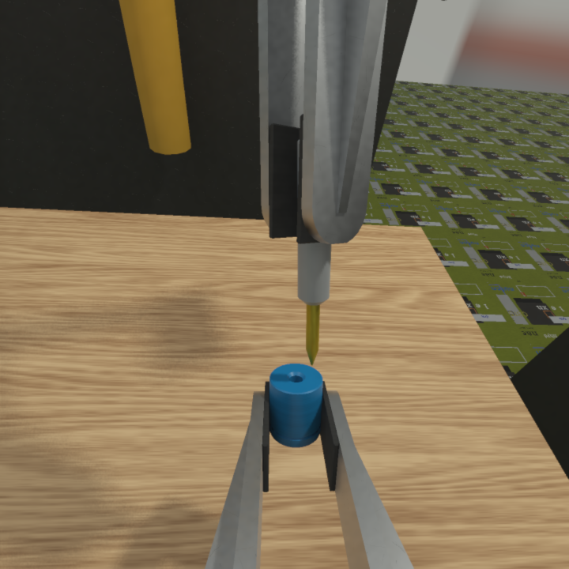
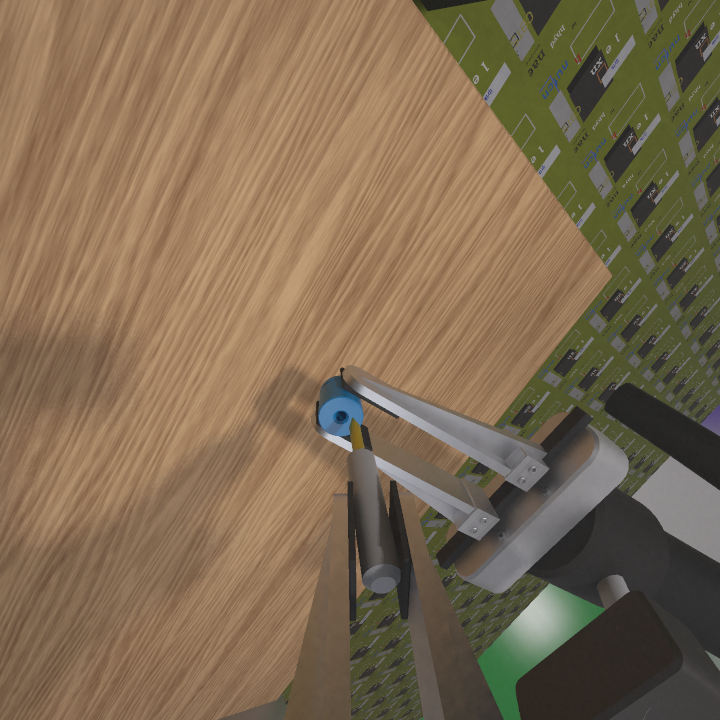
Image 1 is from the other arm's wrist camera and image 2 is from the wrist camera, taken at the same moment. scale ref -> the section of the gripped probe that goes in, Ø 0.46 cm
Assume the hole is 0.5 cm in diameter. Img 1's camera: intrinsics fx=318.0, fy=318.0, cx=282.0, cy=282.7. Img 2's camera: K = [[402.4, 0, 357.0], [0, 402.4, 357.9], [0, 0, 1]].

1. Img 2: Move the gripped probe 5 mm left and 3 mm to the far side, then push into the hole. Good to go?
No. Swing the gripped probe's tail end 3° left and 4° to the near side, pivoting on its tip. Then make that move, and push it straight in.

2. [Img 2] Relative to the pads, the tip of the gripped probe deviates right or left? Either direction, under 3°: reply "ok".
Left
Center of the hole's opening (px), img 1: (296, 376)
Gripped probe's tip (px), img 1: (311, 364)
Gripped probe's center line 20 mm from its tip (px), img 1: (312, 315)
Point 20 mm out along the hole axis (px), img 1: (297, 327)
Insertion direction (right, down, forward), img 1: [-0.01, 0.96, 0.29]
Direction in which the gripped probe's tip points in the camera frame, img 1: [0.02, 0.93, 0.37]
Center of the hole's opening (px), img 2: (340, 417)
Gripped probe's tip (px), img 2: (352, 418)
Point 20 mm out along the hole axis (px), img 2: (341, 443)
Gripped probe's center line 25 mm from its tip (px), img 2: (359, 456)
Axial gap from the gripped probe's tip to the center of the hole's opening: 6 mm
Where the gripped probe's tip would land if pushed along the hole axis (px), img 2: (352, 410)
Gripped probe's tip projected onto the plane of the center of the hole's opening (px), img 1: (311, 380)
